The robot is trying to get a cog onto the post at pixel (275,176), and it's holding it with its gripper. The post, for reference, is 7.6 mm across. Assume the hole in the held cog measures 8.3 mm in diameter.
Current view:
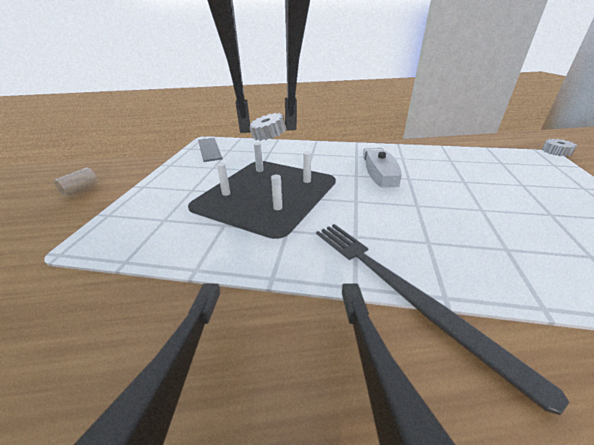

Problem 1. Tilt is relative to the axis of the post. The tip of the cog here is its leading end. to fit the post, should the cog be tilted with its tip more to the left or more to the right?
left
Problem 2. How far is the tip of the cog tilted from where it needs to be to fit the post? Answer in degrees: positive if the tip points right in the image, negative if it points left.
+14.2°
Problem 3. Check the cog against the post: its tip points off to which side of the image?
Right
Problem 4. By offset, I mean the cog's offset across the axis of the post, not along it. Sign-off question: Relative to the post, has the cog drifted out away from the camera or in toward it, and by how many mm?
Out away from the camera, 32 mm
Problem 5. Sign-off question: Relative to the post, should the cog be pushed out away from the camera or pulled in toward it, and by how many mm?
In toward the camera, 32 mm
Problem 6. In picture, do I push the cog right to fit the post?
Yes
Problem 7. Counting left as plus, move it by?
-3 mm
